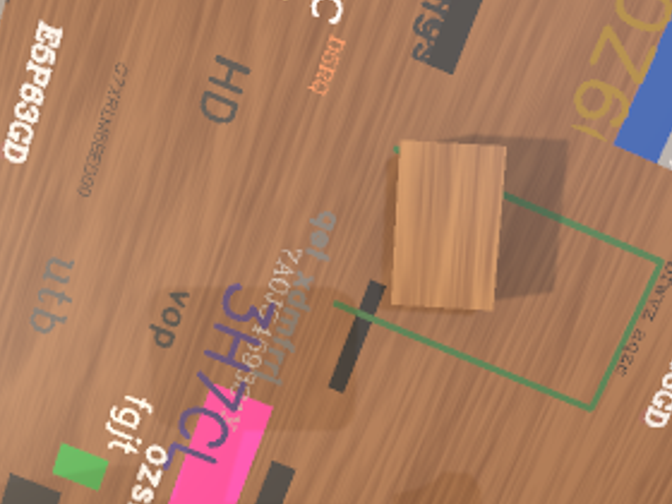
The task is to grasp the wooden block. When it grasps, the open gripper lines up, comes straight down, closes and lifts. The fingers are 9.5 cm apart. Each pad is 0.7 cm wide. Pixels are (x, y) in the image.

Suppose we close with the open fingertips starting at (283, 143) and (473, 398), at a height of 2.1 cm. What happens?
A finger catches its edge, and pushes it aside.
